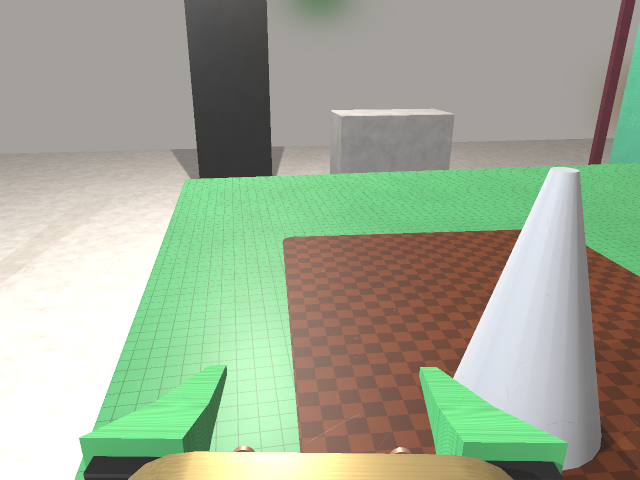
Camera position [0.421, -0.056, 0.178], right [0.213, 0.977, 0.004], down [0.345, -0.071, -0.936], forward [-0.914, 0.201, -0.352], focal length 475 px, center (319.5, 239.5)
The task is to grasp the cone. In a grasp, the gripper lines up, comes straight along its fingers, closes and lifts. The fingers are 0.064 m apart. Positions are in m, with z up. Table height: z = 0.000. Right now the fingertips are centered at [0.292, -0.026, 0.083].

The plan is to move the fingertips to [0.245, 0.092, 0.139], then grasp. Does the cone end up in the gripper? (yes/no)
no
